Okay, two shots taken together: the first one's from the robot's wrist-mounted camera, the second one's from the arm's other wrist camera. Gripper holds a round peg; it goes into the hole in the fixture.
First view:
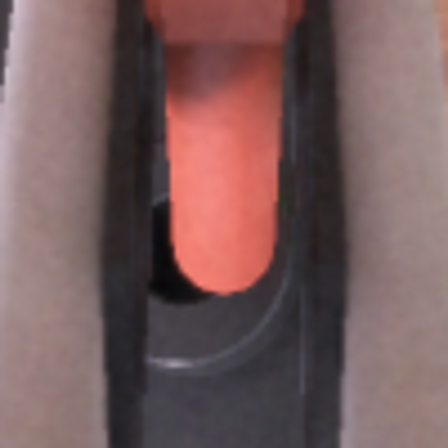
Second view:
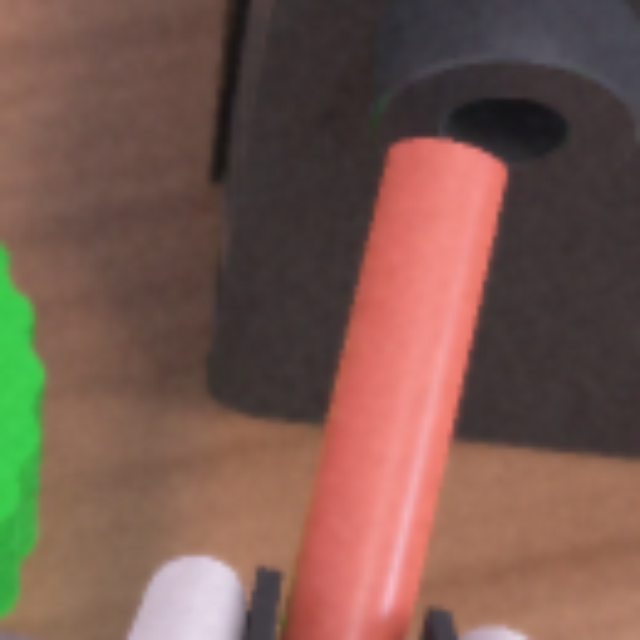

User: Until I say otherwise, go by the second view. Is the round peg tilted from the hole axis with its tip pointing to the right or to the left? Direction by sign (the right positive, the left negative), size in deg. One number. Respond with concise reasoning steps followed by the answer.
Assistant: Tip at (447, 164)
30 mm back along its center line: (352, 590)
If it were straight, that would be at (427, 577)
The difference has a component of 76.8 px to the left
At about 15.97 px/mm, that's 76.8 / 15.97 = 4.8 mm
Its tail end leans asin(4.8 / 30) = 9° that way, so its tip points to the right
Answer: 9

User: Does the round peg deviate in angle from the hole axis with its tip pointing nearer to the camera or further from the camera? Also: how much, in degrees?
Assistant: nearer, 9°
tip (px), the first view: (223, 241)
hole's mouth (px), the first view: (182, 247)
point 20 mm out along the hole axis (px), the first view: (140, 203)
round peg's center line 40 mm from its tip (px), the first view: (223, 24)
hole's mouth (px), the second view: (504, 134)
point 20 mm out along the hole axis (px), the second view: (495, 397)
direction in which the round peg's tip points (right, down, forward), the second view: [0.24, -0.94, 0.24]
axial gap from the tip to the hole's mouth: 2.9 mm
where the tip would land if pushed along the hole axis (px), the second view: (448, 127)
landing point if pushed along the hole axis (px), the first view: (228, 247)

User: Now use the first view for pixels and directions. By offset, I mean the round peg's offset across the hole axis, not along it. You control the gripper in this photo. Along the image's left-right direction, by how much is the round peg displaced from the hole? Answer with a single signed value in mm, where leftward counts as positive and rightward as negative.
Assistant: -3.8 mm

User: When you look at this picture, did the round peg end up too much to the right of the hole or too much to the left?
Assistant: right

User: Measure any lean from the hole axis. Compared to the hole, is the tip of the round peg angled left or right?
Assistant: Left.
